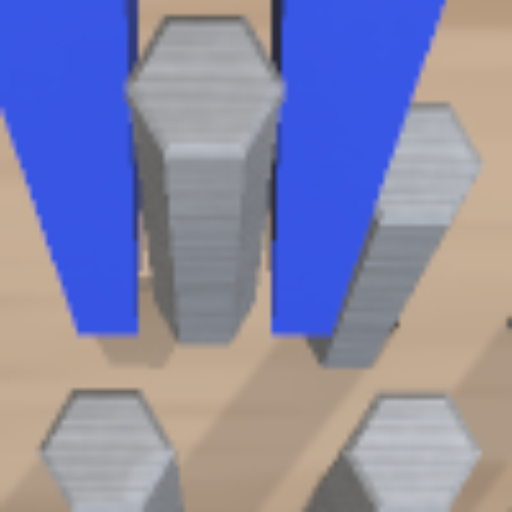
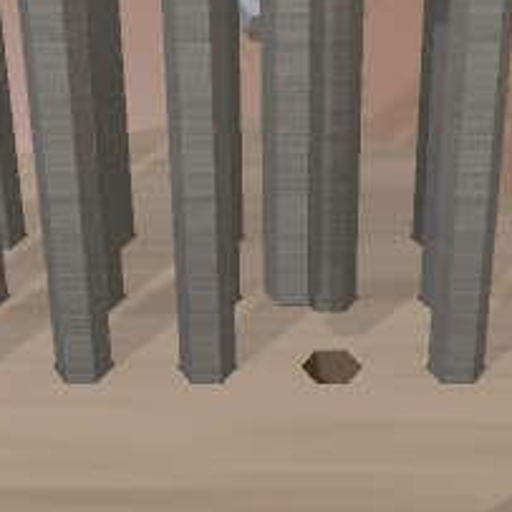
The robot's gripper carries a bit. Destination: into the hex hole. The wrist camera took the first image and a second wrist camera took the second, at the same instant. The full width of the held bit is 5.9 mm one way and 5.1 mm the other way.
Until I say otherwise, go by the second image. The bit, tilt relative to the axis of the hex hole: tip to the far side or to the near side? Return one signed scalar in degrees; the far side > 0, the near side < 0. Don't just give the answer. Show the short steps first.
Tip at (292, 292)
30 mm back along its center line: (292, 28)
If it were straight, that would be at (292, 28)
The difference has a component of 0.0 px to the far side
At about 4.81 px/mm, that's 0.0 / 4.81 = 0.0 mm
Its upper end leans asin(0.0 / 30) = 0° that way
Answer: 0
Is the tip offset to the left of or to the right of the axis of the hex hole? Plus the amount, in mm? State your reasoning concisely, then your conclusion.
Tip at (292, 292), hex hole at (331, 366)
Gap along the axis ≈ 9.7 mm
Pushed straight in, it lands at (292, 366)
Its miss has a component of 39.4 px left
Scale that way ≈ 9.52 px/mm
Offset = 39.4 / 9.52 = 4.1 mm
Answer: Left, 4.1 mm
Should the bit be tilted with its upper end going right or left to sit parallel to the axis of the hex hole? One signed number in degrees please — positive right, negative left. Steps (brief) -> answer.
Tip at (292, 292)
30 mm back along its center line: (292, 28)
If it were straight, that would be at (292, 28)
The difference has a component of 0.0 px left
At about 10.96 px/mm, that's 0.0 / 10.96 = 0.0 mm
Its upper end leans asin(0.0 / 30) = 0° that way
Answer: 0
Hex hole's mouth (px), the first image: (138, 321)
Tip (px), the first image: (204, 302)
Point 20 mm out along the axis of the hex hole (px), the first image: (129, 279)
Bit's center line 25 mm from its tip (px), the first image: (204, 240)
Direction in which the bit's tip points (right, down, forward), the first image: [0.00, -0.04, 1.00]
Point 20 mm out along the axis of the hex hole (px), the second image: (334, 207)
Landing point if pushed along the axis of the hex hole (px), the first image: (204, 322)
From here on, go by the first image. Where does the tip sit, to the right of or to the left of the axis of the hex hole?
Right
